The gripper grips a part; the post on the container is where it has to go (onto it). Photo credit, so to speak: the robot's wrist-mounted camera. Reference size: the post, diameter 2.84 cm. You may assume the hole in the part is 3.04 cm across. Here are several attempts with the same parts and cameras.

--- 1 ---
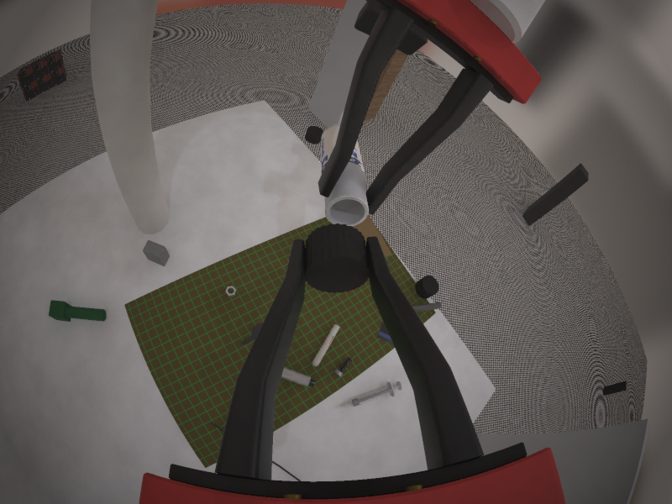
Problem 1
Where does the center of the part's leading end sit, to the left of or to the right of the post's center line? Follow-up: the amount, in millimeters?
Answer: Left, 9 mm
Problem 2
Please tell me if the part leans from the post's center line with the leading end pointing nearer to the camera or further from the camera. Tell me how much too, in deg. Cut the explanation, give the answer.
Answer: 0.0 deg
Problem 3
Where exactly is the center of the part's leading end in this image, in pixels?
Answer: [335, 244]

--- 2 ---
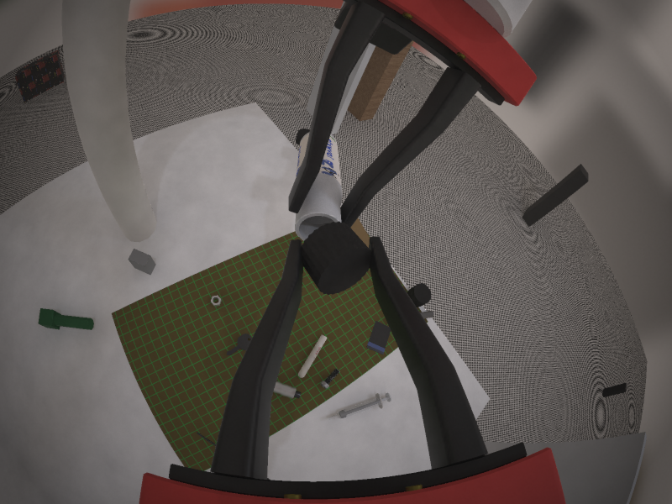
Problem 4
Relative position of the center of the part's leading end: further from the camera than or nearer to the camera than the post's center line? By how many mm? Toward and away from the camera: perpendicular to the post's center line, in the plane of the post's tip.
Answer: Further, 3 mm
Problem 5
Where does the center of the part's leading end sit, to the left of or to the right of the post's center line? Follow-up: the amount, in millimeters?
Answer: Right, 4 mm
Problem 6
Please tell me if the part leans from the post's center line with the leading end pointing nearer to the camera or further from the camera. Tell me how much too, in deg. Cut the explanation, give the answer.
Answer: Further, 3.0 deg
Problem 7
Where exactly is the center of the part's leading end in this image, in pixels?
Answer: [326, 245]
